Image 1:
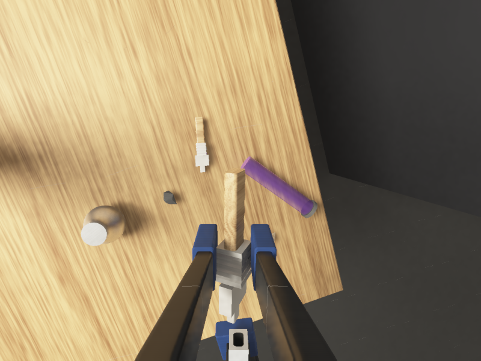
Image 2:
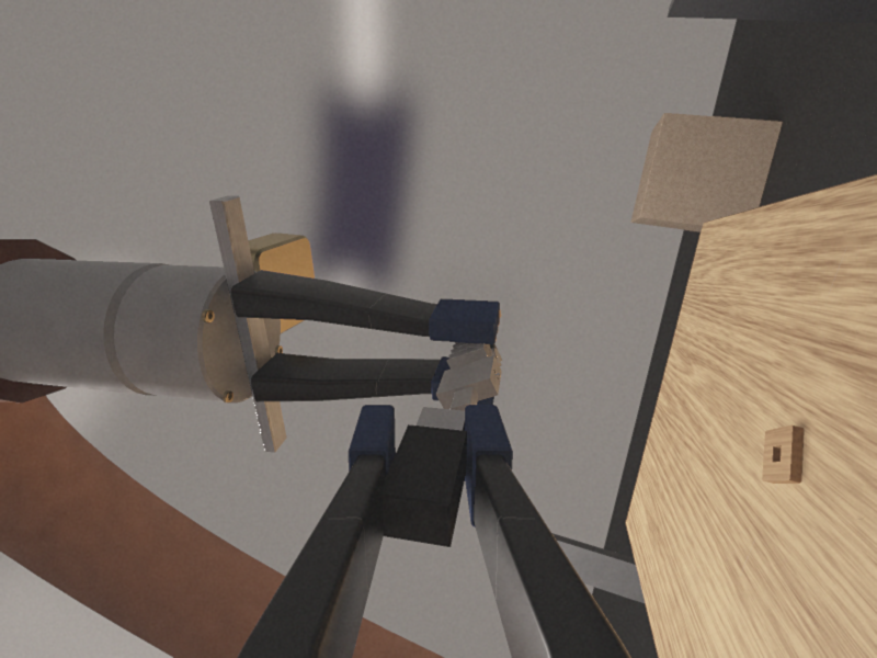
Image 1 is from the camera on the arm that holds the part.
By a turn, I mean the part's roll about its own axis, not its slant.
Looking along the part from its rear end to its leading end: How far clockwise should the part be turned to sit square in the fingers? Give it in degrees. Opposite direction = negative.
-24

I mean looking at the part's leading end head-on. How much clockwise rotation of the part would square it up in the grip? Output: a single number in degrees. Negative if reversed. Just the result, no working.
24

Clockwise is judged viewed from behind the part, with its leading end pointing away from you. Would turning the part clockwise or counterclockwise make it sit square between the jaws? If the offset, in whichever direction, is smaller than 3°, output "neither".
counterclockwise

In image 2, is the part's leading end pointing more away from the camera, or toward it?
toward

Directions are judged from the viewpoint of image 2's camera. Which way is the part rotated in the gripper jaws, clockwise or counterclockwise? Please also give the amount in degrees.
counterclockwise, 24°
